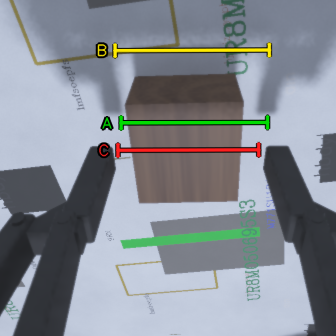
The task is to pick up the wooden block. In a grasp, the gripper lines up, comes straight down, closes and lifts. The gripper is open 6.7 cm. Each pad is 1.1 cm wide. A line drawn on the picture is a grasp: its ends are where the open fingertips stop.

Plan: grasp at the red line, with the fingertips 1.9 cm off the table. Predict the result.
It's held firmly, and lifts cleanly.
